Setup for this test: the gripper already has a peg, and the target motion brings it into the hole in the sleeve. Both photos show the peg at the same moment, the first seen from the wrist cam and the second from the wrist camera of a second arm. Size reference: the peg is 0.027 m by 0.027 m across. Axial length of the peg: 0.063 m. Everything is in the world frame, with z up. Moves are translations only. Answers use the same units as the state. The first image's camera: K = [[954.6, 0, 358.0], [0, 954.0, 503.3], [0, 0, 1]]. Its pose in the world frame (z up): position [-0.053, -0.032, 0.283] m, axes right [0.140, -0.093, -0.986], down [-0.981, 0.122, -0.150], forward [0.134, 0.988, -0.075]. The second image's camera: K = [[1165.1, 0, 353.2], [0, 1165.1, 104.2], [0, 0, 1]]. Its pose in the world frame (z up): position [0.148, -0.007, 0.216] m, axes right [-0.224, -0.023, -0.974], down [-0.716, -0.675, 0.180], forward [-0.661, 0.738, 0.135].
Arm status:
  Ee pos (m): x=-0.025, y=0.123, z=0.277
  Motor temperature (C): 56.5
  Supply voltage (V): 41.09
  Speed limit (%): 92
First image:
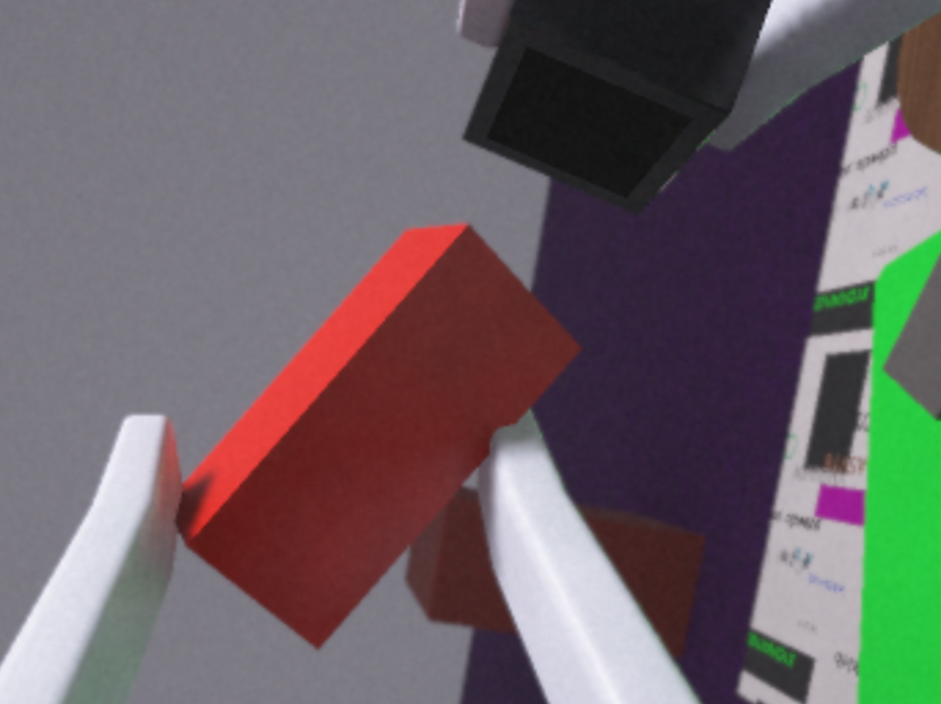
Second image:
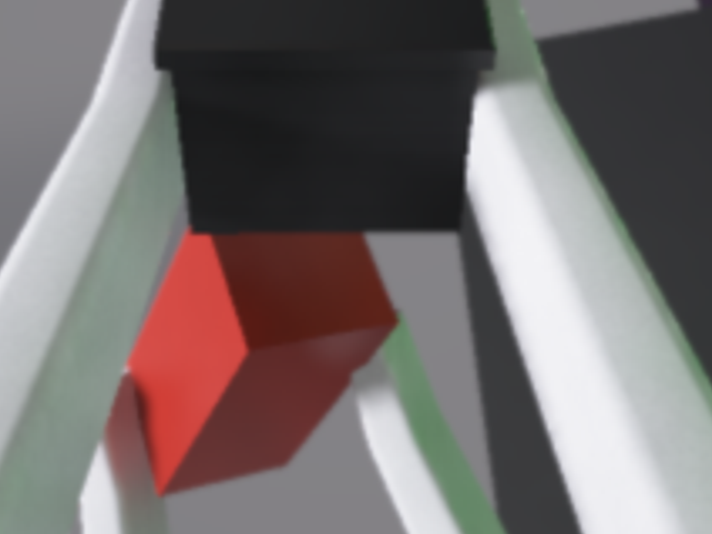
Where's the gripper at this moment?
x=-0.025, y=0.123, z=0.277

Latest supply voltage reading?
41.09 V

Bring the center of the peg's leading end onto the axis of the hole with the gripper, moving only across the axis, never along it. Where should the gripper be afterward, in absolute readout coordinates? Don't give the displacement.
x=-0.026, y=0.120, z=0.273

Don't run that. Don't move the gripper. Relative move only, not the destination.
x=0.000, y=0.000, z=0.000
